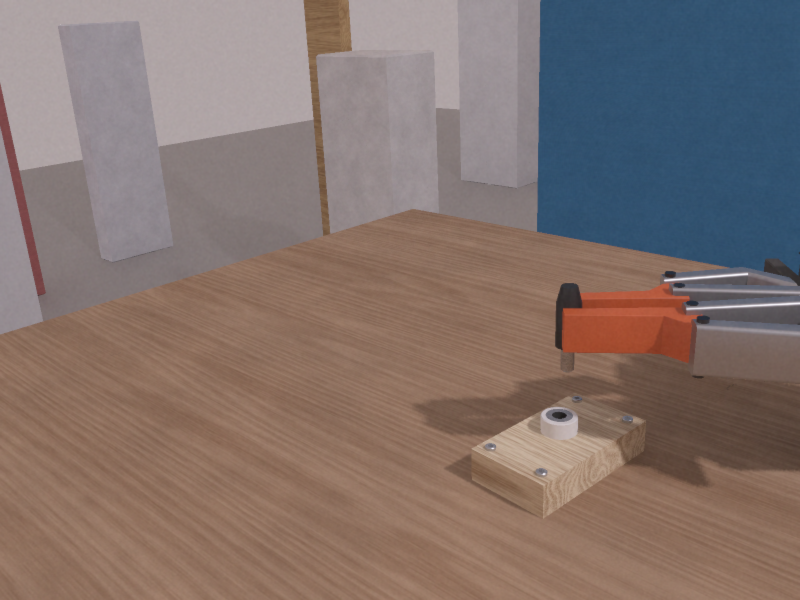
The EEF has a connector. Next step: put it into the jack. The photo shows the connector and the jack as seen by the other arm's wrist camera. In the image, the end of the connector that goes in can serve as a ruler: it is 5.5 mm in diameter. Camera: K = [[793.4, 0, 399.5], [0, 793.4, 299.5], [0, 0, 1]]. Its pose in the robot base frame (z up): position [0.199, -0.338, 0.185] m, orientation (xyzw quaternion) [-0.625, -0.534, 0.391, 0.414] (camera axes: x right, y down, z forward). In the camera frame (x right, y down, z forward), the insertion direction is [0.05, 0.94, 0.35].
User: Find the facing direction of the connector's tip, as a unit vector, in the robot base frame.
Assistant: [0.00, 0.00, -1.00]

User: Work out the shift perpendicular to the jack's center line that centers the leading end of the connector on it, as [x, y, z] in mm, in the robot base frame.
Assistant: [-0.8, -2.5, 0.0]

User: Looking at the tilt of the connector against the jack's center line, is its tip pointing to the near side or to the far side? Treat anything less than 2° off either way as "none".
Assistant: none

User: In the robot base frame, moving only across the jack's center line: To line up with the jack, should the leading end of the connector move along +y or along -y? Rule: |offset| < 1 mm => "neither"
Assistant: -y

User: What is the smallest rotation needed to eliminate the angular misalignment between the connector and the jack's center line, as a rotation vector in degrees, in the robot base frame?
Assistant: [0, 0, 0]
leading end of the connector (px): (567, 370)
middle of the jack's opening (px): (559, 415)
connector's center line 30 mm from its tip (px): (569, 301)
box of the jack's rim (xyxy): [551, 411, 566, 418]
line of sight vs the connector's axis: 64.4°
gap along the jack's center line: 20.8 mm
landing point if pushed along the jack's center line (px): (565, 415)
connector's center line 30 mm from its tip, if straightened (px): (569, 301)
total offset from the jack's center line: 2.6 mm
